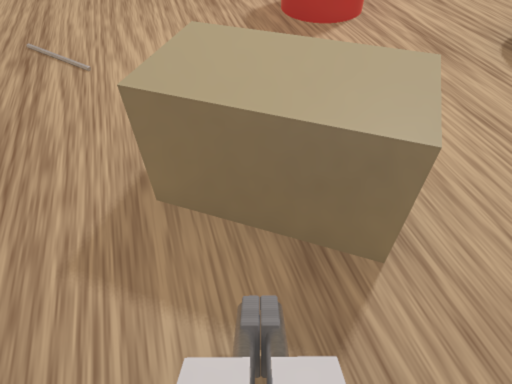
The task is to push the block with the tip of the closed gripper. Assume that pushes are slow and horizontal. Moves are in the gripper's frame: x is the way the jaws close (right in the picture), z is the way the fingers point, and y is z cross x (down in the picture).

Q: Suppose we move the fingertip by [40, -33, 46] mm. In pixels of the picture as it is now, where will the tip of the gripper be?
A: [344, 200]

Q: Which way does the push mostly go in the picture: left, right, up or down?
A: up

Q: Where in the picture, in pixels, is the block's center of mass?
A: [282, 135]

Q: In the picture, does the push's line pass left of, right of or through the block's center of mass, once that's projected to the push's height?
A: Right of it

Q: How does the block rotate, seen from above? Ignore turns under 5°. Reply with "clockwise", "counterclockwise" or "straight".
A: counterclockwise

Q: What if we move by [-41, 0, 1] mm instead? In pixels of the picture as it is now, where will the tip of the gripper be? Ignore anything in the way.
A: [147, 318]
